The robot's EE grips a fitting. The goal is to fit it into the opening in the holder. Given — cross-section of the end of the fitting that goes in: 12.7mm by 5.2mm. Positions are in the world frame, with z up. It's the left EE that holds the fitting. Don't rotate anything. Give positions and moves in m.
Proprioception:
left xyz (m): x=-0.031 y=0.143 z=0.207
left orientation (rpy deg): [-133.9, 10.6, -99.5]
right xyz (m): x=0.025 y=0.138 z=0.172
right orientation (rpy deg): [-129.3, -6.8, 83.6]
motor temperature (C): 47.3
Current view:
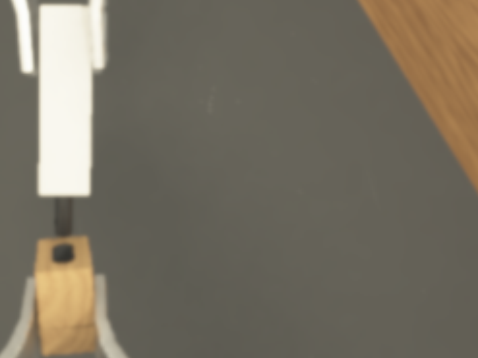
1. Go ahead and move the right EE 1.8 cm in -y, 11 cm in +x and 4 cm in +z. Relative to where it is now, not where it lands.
x=0.110 y=-0.018 z=0.040
